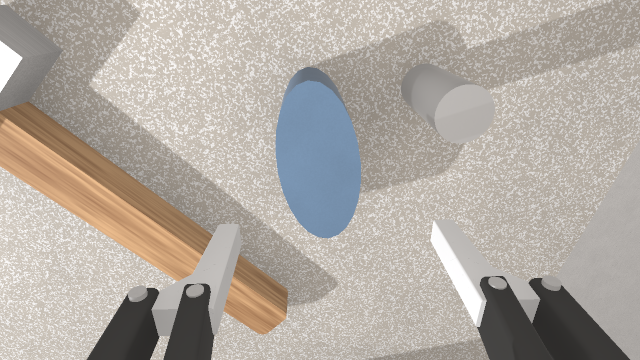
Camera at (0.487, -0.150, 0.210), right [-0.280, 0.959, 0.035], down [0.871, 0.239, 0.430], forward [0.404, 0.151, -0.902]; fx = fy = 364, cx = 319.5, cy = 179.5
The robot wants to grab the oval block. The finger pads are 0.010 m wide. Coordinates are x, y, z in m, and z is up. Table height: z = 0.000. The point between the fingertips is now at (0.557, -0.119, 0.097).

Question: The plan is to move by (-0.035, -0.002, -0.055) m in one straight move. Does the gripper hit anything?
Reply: Yes

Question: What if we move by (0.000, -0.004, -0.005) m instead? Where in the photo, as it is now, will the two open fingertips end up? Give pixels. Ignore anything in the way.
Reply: (231, 225) and (418, 221)

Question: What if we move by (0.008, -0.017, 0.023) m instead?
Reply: (170, 285) and (395, 280)

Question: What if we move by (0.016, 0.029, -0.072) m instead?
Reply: (305, 197) and (427, 194)

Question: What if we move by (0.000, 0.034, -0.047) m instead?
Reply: (322, 195) and (463, 193)

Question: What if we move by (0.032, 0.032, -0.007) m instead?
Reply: (301, 302) and (463, 297)

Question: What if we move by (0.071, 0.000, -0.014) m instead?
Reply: (216, 337) and (363, 333)

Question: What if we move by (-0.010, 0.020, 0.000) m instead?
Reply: (300, 223) and (492, 219)

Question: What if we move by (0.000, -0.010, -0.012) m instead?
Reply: (219, 212) and (399, 209)
